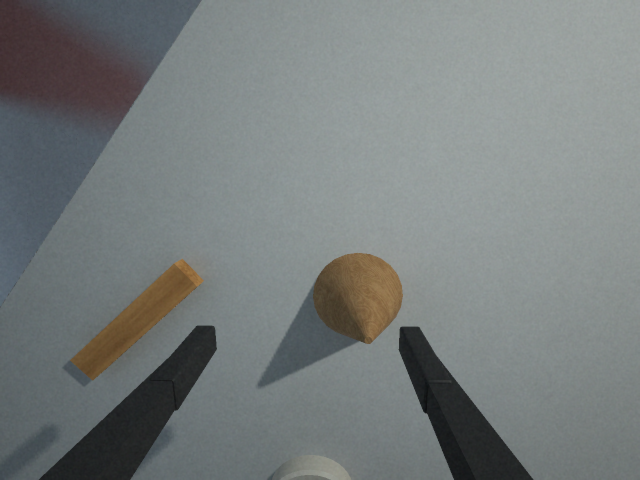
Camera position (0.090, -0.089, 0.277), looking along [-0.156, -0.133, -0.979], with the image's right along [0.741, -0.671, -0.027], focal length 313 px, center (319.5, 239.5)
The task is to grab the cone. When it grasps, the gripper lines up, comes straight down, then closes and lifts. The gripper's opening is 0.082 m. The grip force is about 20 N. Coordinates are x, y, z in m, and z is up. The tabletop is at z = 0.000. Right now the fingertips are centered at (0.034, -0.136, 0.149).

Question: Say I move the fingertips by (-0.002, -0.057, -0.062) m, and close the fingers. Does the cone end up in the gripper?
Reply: No.

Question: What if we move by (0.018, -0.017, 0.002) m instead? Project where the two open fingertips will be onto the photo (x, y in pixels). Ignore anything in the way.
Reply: (269, 342) and (456, 343)

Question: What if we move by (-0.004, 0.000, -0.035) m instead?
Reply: (233, 310) and (380, 310)

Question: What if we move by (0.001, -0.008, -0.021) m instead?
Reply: (242, 327) and (401, 327)

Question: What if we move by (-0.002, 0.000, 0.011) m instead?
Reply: (203, 354) and (400, 355)

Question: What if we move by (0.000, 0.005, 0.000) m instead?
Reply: (209, 331) and (392, 331)

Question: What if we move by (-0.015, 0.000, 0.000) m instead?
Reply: (193, 357) and (373, 358)

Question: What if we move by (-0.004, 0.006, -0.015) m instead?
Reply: (212, 318) and (378, 318)

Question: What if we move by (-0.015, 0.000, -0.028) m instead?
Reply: (215, 328) and (365, 329)
